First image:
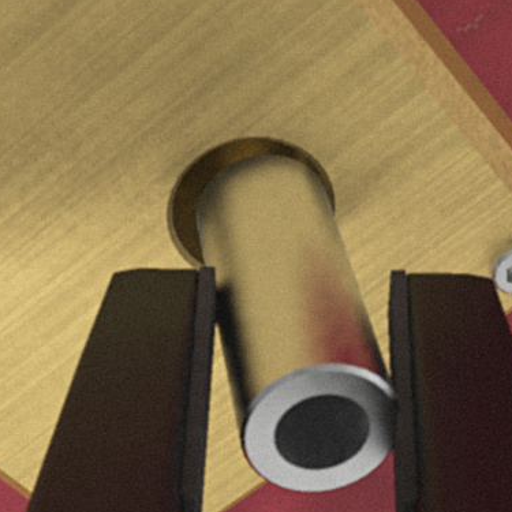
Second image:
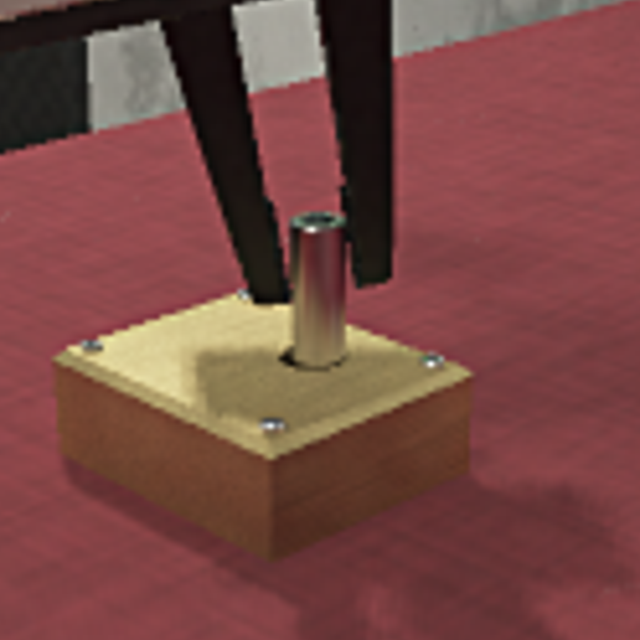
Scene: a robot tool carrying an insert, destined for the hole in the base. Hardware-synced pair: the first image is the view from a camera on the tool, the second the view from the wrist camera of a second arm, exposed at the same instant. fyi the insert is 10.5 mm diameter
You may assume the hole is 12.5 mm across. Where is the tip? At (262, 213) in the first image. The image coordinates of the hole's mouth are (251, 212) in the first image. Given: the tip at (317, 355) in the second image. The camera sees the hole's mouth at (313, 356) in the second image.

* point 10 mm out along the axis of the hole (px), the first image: (269, 282)
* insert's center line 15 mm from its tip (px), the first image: (292, 322)
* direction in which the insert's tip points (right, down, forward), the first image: [-0.15, -0.59, 0.79]
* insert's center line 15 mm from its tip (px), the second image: (317, 282)
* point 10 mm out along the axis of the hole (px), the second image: (313, 307)
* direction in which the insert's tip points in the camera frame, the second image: [0.01, 0.90, 0.43]
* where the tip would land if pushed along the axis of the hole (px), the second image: (317, 356)
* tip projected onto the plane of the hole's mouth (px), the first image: (262, 212)
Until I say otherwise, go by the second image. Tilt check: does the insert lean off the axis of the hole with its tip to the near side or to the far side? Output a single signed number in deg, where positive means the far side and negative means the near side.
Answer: 0
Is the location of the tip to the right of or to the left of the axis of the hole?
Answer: right
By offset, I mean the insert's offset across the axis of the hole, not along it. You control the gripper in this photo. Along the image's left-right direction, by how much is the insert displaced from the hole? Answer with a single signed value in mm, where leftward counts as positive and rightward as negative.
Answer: -0.9 mm
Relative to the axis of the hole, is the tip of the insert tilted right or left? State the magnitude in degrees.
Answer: 0°
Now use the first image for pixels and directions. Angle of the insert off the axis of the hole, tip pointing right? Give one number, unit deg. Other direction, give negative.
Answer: 0
